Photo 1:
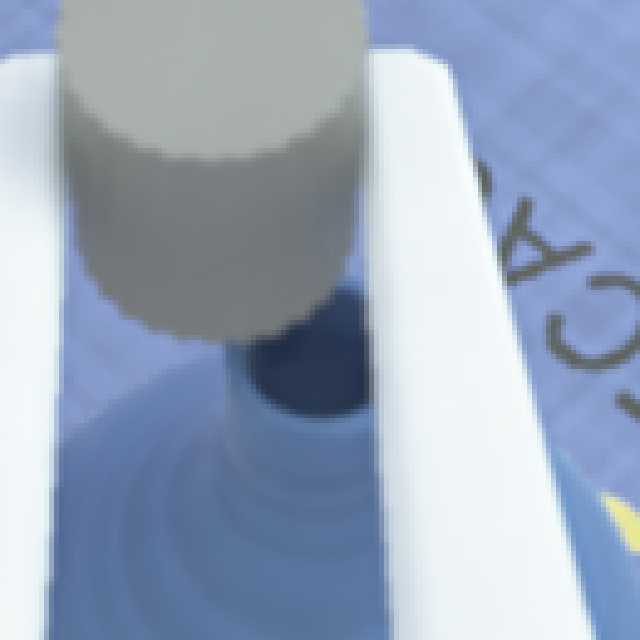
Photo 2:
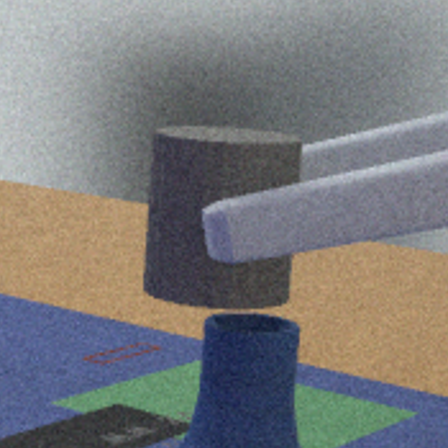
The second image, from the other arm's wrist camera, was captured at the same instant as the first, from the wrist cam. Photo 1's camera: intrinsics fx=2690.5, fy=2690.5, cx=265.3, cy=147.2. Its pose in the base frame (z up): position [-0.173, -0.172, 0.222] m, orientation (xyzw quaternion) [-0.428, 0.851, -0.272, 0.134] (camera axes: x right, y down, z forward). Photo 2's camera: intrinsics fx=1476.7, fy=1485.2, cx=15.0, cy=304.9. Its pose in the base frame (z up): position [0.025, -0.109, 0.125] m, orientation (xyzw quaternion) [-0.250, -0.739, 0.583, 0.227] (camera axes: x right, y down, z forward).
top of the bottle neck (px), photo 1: [320, 351]
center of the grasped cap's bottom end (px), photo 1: [215, 222]
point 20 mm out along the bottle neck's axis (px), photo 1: [328, 156]
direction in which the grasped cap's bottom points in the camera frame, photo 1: [0.00, 0.58, 0.82]
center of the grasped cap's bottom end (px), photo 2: [215, 293]
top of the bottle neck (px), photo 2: [252, 322]
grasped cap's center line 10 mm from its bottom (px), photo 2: [221, 208]
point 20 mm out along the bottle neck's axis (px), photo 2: [265, 157]
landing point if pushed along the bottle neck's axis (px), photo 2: [212, 333]
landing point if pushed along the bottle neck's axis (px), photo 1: [216, 265]
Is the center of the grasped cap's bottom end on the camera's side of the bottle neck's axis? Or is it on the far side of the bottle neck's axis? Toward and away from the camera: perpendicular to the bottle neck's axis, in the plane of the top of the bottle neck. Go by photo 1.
far side
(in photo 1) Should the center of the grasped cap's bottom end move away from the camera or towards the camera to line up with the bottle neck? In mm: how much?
5.9 mm towards
